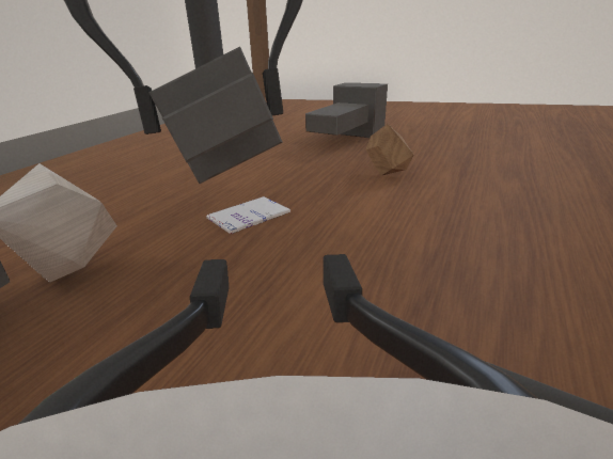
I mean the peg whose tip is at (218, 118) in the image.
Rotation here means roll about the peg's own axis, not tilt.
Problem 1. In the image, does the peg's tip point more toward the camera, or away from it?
Toward

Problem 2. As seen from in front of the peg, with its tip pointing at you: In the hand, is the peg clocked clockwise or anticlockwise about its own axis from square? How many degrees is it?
Anticlockwise, 17.0°

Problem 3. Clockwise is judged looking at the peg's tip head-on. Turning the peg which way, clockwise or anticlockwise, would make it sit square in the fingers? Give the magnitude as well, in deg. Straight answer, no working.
Clockwise, 17.0°
